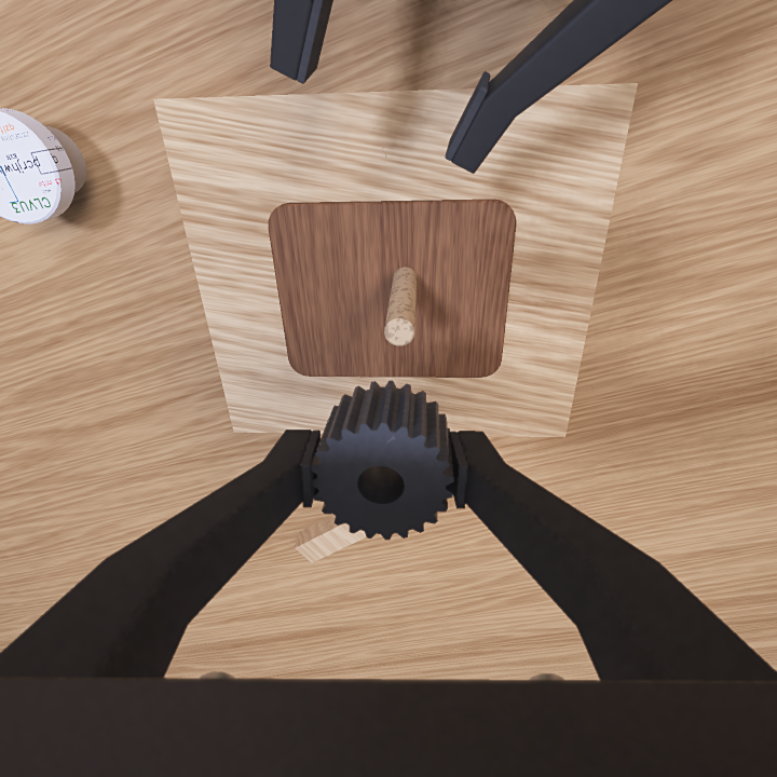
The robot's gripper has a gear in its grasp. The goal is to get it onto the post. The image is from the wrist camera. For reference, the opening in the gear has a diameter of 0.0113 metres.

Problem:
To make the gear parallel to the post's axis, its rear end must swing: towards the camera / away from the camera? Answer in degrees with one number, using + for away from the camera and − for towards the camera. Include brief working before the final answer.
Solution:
If it were straight, the gear would be seen about 37° from end-on
It's seen about 33° from end-on
Its rear end leans 37 - 33 = 4° towards the camera, so its leading end points away from the camera
Answer: 4

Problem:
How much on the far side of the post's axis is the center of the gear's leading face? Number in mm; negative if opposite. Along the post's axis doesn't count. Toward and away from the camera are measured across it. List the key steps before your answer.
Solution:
Leading end at [388, 436], post at [399, 333]
Gap along the axis ≈ 50.6 mm
Pushed straight on, it lands at [396, 353]
Its miss has a component of 20.3 px away from the camera
Scale that way ≈ 2.47 px/mm
Offset = 20.3 / 2.47 = 8.2 mm
Answer: 8.2

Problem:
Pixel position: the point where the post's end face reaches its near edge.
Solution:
[400, 321]

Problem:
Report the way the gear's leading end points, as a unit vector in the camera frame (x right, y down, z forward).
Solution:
[0.08, -0.45, 0.89]

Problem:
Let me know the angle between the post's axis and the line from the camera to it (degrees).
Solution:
25 degrees

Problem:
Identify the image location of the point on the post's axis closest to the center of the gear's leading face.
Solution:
[391, 412]

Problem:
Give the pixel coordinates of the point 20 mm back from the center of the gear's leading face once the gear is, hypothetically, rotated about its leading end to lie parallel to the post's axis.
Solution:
[382, 485]
